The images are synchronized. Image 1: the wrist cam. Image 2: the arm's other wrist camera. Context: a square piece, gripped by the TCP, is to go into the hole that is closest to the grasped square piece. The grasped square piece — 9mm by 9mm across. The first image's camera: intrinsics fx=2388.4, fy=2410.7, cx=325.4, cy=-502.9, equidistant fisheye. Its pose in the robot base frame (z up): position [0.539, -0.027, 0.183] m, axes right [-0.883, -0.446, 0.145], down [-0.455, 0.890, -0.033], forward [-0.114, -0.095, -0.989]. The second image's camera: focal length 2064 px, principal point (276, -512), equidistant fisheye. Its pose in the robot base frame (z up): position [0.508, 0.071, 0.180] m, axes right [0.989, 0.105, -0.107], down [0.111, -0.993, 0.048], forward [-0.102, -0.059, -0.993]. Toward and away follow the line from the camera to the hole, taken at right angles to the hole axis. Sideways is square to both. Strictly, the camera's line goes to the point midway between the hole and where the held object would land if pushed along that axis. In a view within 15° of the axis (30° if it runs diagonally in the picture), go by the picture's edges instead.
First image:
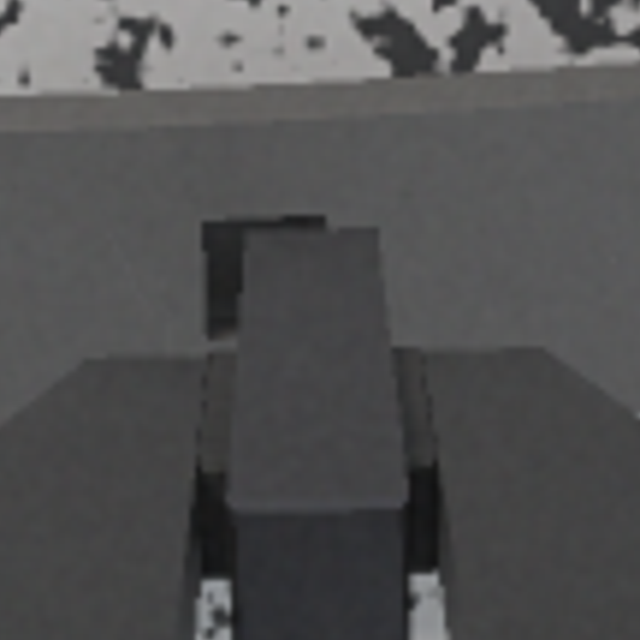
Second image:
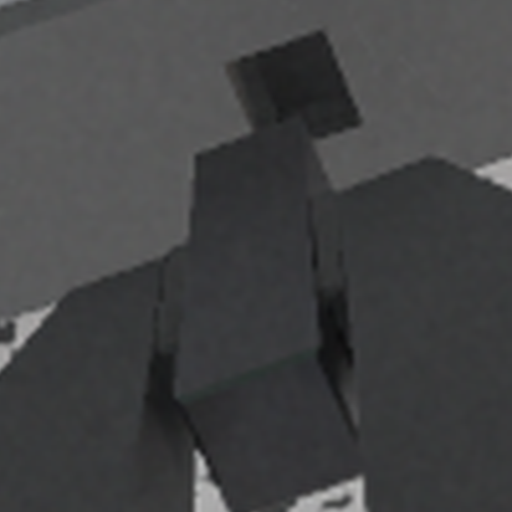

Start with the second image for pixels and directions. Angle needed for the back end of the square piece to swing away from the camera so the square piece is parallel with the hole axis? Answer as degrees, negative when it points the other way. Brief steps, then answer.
Leading end at (269, 181)
30 mm back along its center line: (273, 322)
If it were straight, that would be at (219, 346)
The difference has a component of 36.6 px nearer to the camera
At about 13.16 px/mm, that's 36.6 / 13.16 = 2.8 mm
Its back end leans asin(2.8 / 30) = 5° that way, so its leading end points further from the camera
So: 5
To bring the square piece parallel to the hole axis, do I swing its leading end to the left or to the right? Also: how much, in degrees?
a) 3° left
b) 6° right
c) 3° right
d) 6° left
b
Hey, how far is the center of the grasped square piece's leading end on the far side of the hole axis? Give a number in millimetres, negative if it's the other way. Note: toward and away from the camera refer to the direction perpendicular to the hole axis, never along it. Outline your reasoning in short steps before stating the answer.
The second image: leading end at (269, 181), hole at (293, 94)
The first image: leading end at (313, 289), hole at (266, 277)
Let g be the gap along the axis, d the offset away from the second image's camera, and s the offset to the right in the second image
s ≈ 0.2 mm
In the second image it looks 7.3 mm out along the axis: 0.35 g + 0.94 d = 7.3
In the first image it looks 2.0 mm out along the axis: 0.31 g - 0.5 d - 0.81 s = 2.0
Solving: g = 12.2 mm, d = 3.2 mm
So: 3.2
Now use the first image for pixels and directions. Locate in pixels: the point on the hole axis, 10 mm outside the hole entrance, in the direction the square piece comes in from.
(283, 318)
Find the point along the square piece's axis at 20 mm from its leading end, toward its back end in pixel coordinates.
(315, 390)
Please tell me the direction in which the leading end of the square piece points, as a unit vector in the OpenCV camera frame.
[-0.01, 0.02, 1.00]
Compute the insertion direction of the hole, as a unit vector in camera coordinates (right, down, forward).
[-0.14, 0.03, 0.99]
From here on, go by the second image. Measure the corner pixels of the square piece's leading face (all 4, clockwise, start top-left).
(202, 155), (297, 119), (335, 207), (241, 243)
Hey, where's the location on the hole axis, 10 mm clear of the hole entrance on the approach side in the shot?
(281, 135)
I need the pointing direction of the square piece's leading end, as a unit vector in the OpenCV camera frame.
[-0.01, 0.02, 1.00]
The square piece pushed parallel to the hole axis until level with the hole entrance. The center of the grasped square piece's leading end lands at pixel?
(285, 128)
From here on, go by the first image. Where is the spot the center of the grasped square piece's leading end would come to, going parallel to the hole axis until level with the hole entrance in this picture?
(290, 241)
